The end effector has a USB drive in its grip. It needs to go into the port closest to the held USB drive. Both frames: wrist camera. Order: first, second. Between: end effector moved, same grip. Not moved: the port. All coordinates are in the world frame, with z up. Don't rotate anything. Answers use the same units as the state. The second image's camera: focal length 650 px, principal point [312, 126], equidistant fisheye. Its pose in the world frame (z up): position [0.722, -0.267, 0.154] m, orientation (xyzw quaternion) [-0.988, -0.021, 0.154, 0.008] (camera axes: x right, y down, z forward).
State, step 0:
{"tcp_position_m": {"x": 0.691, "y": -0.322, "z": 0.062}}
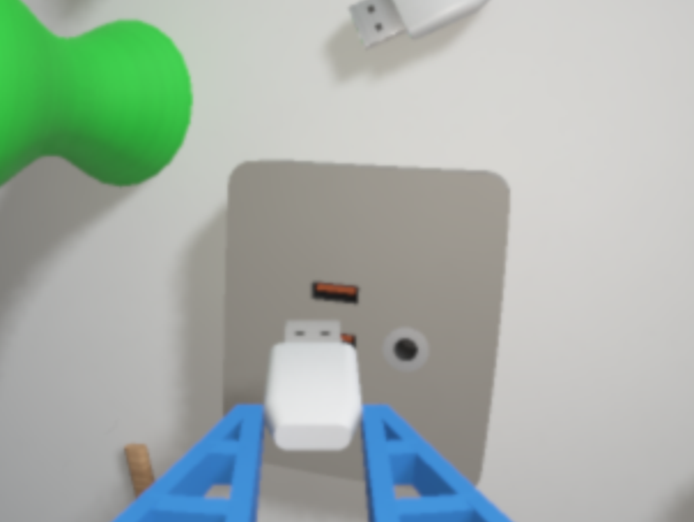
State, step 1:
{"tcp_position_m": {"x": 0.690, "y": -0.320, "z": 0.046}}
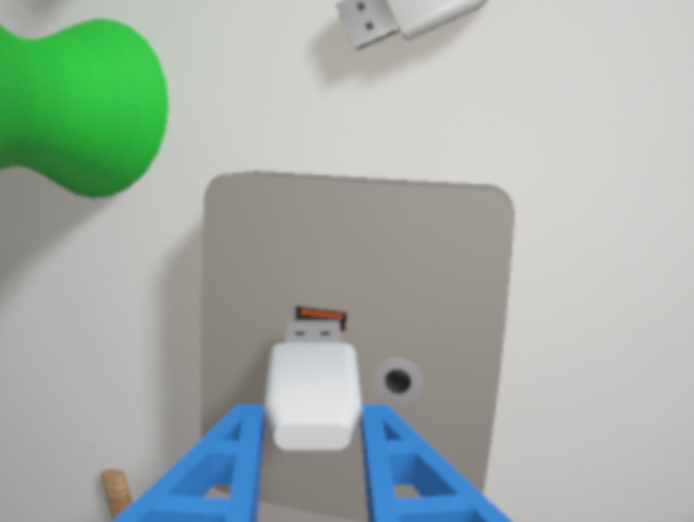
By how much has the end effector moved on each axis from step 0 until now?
{"x": -0.001, "y": 0.002, "z": -0.016}

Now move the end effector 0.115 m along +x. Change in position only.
{"x": 0.115, "y": 0.000, "z": 0.000}
